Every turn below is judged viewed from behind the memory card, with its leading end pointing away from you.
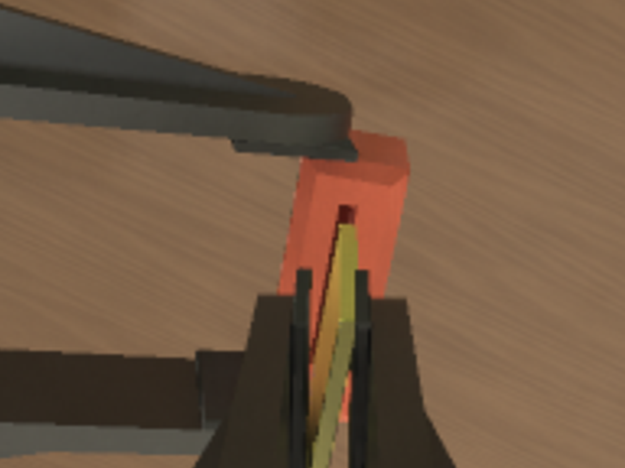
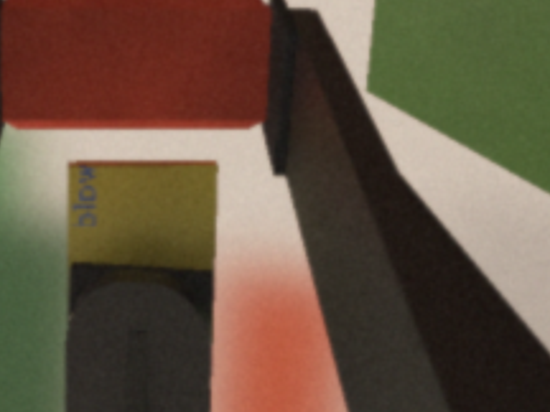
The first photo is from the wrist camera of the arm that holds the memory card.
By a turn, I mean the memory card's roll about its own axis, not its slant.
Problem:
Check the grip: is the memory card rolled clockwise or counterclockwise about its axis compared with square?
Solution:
Clockwise
